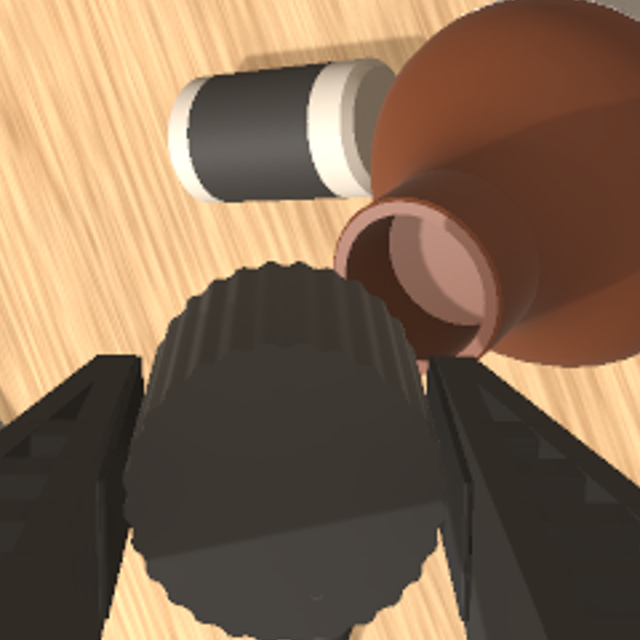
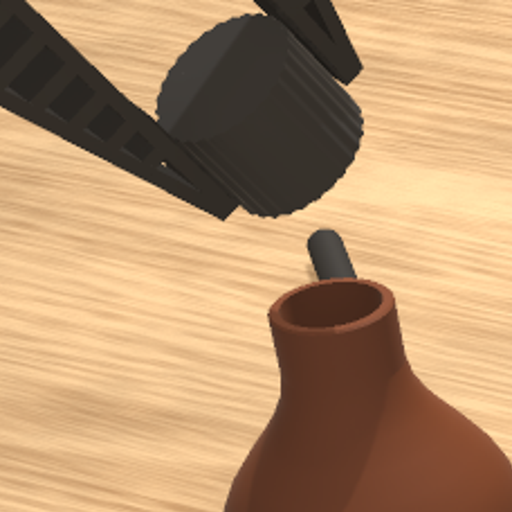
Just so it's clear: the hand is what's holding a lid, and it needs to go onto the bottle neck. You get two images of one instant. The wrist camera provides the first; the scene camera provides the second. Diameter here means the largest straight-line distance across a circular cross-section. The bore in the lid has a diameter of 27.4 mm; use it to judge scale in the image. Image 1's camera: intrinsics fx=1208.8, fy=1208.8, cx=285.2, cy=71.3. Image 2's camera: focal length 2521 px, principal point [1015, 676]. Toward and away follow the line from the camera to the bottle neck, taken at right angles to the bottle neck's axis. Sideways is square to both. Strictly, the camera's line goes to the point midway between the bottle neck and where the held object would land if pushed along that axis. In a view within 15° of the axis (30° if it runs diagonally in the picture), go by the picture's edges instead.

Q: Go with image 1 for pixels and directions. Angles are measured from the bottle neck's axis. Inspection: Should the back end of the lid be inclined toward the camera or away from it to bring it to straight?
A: The back end should be inclined 27° away from the camera.

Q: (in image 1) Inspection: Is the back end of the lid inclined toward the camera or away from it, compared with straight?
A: The back end is inclined 27° toward the camera.

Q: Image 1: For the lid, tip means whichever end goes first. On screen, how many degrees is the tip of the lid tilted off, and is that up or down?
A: 19°, up

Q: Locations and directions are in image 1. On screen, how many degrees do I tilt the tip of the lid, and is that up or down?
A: 19°, down
